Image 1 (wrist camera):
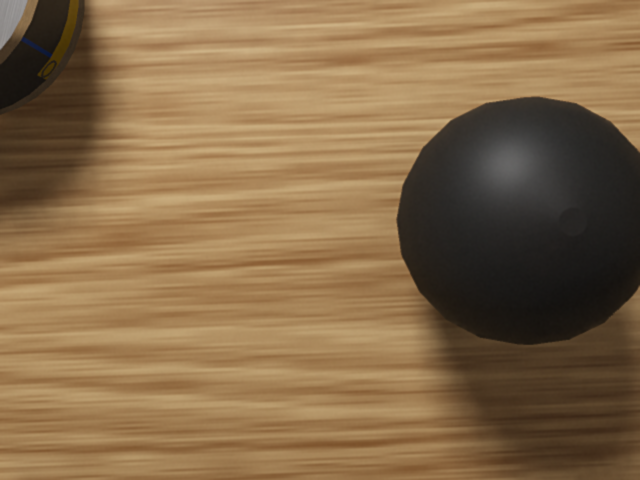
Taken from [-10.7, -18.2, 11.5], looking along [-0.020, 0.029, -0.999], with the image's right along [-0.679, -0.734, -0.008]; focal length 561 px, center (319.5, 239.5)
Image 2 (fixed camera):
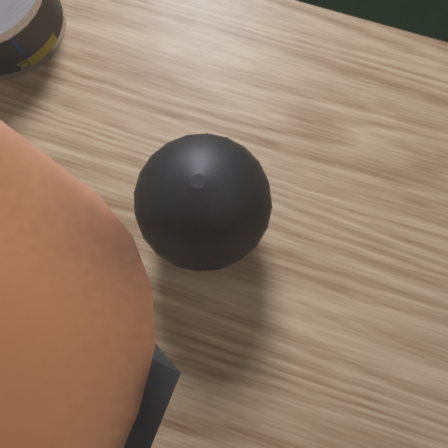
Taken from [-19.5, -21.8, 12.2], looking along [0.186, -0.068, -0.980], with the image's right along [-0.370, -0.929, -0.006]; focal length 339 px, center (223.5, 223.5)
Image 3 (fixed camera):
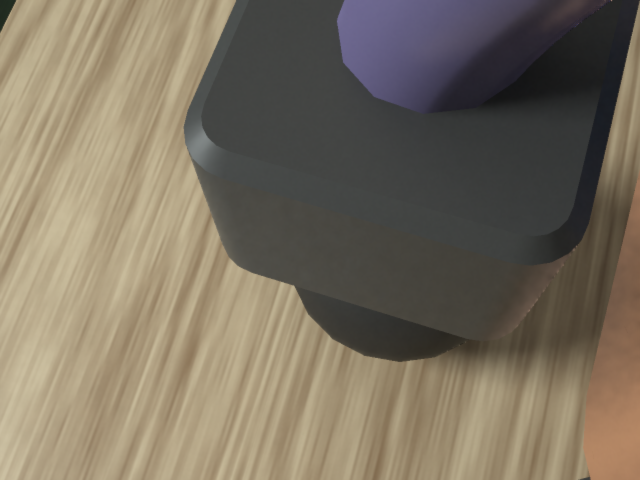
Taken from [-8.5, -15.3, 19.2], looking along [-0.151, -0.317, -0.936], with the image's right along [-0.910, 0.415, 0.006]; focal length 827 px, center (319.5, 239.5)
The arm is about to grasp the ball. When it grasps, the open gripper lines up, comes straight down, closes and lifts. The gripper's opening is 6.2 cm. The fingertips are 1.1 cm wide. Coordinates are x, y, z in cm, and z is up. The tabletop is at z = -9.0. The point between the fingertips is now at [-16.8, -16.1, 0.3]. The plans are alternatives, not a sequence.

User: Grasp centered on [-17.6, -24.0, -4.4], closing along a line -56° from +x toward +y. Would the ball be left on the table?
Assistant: Yes.

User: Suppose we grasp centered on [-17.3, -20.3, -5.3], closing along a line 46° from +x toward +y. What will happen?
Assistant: It slips out as the fingers close.
